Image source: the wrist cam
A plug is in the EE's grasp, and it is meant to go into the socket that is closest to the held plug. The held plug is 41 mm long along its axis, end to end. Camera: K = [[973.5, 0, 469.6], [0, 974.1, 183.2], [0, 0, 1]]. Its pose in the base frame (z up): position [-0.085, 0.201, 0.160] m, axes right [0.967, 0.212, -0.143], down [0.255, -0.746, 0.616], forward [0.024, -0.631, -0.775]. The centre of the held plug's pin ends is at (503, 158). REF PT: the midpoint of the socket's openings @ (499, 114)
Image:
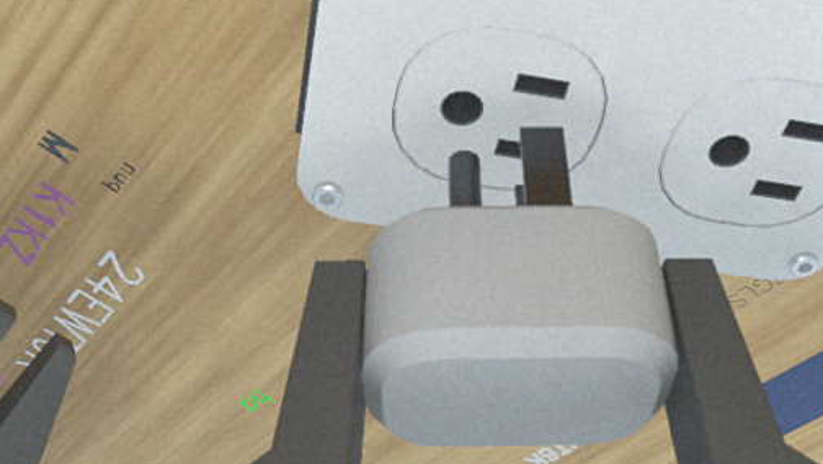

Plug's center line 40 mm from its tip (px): (519, 400)
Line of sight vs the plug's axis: 48°
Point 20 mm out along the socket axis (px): (505, 199)
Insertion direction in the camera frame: [-0.02, -0.65, 0.76]
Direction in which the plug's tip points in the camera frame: [-0.03, -0.76, 0.65]
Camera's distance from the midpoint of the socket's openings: 15.2 cm
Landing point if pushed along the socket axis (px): (500, 121)
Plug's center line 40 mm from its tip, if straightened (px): (520, 372)

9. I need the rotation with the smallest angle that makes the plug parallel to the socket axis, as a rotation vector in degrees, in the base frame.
[-8, -2, 1]

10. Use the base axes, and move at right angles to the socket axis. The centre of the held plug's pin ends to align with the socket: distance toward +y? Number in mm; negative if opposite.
1

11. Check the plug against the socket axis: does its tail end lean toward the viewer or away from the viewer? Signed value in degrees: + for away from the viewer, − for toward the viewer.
9

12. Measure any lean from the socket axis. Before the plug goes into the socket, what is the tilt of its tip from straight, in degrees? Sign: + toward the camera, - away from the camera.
+9°

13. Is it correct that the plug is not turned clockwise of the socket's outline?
Yes

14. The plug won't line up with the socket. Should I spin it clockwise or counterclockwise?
Spin it 11° clockwise.

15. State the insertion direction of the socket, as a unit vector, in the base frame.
[-0.17, 0.00, -0.99]

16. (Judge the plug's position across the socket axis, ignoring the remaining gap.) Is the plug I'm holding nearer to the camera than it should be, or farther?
It's farther than it should be.

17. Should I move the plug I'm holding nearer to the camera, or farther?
I should move it nearer.

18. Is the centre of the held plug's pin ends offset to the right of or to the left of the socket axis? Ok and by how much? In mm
0 mm

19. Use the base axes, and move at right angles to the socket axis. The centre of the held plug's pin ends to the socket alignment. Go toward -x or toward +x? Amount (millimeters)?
-x, 1 mm
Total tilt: 9°
